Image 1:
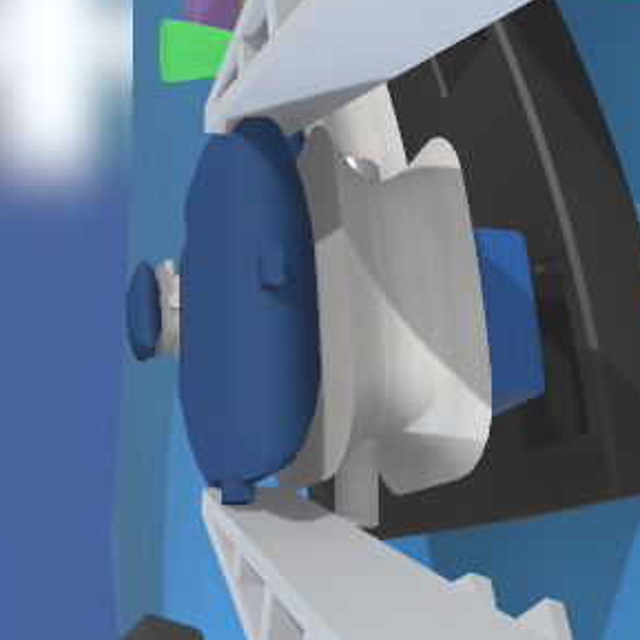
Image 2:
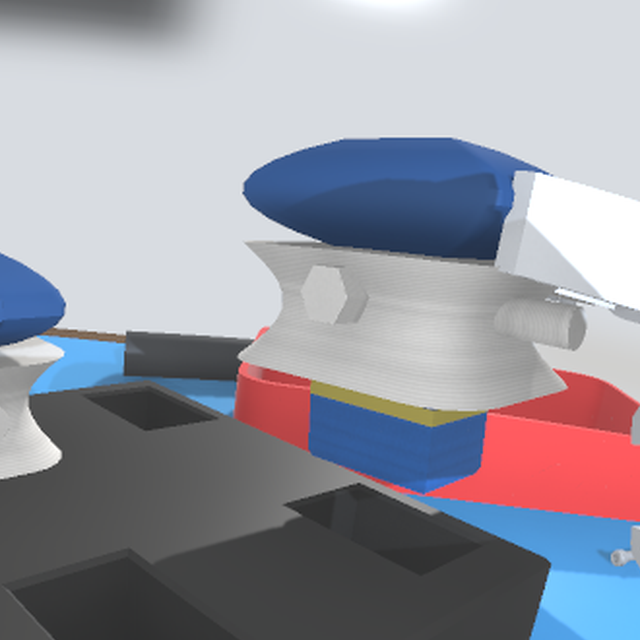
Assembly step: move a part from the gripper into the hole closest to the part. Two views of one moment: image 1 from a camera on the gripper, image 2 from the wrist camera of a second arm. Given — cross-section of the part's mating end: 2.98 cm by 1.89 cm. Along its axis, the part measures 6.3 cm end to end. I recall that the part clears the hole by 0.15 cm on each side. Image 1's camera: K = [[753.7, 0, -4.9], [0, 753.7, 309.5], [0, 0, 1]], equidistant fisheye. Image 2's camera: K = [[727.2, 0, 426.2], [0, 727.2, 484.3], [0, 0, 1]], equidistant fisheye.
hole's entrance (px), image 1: (539, 359)
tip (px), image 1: (511, 327)
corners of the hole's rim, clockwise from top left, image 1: (496, 298), (553, 258), (585, 431), (520, 452)
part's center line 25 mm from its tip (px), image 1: (395, 321)
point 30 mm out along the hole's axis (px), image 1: (412, 364)
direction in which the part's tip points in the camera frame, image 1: [0.99, 0.05, -0.13]
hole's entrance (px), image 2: (386, 523)
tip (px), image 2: (393, 464)
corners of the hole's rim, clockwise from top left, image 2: (288, 505), (359, 484), (484, 541), (419, 572)
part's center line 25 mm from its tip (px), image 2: (403, 342)
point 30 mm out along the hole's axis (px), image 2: (412, 376)
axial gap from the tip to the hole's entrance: 10 mm
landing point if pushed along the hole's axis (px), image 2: (385, 508)
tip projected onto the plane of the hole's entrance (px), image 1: (550, 326)

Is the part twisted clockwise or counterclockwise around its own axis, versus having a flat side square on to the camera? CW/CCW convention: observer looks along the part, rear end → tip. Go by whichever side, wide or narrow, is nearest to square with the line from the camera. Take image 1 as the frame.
counterclockwise

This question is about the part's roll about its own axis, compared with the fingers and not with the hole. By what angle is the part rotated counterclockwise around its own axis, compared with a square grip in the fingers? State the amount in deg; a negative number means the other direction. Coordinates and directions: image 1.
19.3

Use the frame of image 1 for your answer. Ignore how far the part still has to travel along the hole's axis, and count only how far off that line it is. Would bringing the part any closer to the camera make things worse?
Yes

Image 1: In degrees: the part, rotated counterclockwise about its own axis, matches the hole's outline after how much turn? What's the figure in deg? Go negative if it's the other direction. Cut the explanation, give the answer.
0.2

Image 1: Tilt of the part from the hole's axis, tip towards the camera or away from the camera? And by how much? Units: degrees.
3.8° towards

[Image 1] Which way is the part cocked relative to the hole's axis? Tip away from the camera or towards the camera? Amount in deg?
3.8° towards

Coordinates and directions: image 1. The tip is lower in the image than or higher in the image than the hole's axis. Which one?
higher

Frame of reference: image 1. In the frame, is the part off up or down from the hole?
up

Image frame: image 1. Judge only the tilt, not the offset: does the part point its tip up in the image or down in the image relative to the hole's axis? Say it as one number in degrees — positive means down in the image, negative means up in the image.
3.3
